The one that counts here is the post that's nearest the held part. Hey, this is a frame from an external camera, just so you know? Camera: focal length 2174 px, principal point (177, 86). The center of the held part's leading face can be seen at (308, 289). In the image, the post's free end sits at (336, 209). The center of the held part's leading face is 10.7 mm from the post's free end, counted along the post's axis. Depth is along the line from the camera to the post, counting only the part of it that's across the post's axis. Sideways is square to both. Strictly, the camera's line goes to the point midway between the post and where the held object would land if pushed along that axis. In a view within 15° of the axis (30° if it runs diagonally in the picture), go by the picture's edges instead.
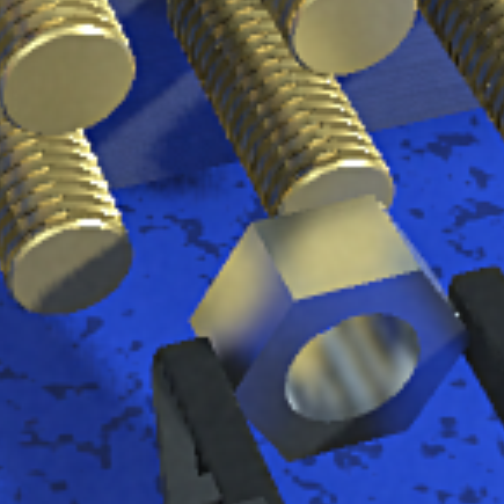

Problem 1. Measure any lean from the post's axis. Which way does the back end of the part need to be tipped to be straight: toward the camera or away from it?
The back end needs to be tipped away from the camera.

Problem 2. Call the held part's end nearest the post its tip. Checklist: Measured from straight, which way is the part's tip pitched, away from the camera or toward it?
The tip is pitched 4° away from the camera.

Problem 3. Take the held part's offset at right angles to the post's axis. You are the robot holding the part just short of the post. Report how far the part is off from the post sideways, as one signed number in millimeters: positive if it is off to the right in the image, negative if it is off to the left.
-7.4 mm

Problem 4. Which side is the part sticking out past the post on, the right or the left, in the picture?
left

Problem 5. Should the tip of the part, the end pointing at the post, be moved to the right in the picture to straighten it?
Yes

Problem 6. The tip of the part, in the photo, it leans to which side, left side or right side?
left

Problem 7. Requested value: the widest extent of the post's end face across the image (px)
120

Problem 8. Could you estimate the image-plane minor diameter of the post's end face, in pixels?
76

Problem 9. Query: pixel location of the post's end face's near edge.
(319, 175)

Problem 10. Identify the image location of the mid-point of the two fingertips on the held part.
(328, 327)

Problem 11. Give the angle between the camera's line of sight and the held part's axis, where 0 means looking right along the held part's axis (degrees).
48

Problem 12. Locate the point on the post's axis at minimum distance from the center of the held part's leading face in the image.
(370, 271)

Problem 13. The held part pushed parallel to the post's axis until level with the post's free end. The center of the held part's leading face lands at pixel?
(276, 226)
